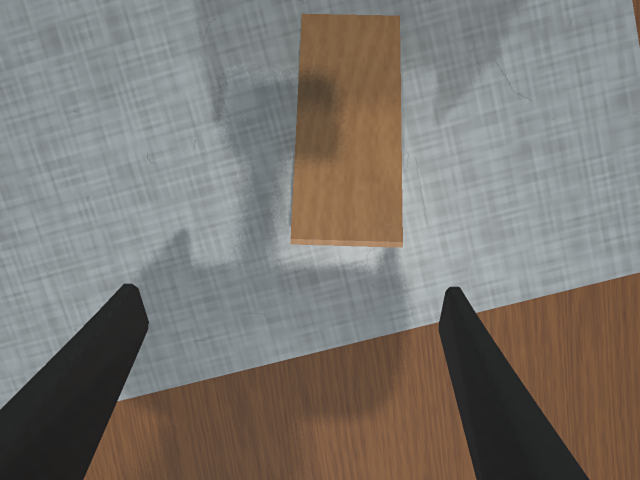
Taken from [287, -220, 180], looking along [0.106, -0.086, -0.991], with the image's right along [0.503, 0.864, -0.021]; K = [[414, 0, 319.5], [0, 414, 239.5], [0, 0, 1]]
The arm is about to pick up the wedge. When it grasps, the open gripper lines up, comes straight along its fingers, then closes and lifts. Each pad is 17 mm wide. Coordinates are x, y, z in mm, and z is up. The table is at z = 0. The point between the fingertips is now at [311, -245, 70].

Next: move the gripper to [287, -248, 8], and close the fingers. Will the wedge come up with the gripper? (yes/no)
no

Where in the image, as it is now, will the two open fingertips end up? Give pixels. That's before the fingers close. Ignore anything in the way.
[172, 217] and [368, 218]
